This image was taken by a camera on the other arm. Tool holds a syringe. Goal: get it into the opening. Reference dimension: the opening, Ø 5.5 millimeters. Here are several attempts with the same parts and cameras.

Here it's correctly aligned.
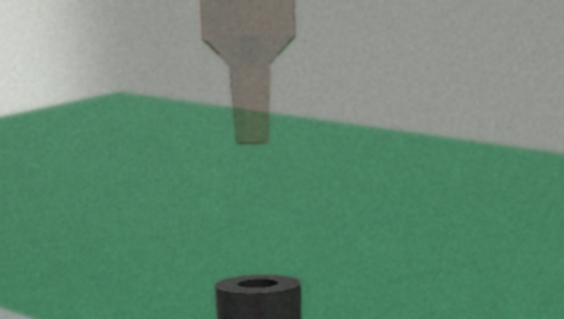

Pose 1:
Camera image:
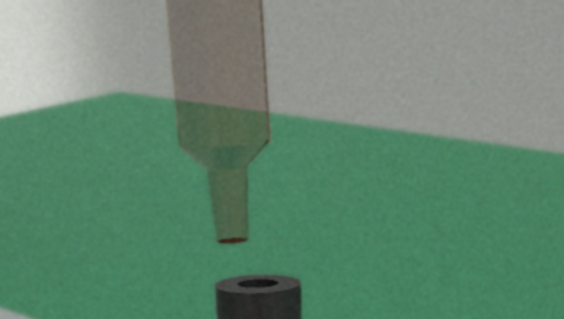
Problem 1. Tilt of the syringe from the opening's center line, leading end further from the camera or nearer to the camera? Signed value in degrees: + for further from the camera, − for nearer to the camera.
1.6
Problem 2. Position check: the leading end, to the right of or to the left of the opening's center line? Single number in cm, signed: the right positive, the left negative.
-0.31
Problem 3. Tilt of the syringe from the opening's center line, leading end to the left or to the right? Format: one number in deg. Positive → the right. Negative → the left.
1.7
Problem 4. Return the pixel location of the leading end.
(232, 240)

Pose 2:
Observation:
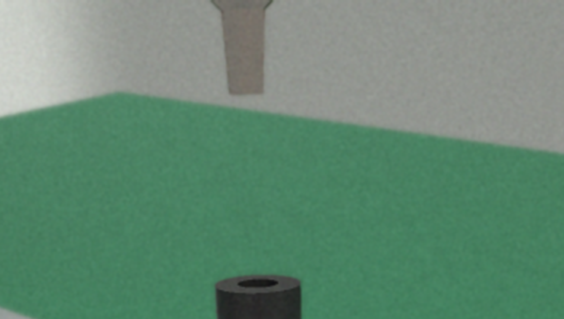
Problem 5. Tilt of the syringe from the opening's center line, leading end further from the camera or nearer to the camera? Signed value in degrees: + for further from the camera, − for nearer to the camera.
0.0
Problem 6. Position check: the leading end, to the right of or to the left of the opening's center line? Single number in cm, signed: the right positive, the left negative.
-0.05
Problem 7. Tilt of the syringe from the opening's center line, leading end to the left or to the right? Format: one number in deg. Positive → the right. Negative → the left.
0.0
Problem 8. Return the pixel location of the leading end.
(246, 94)
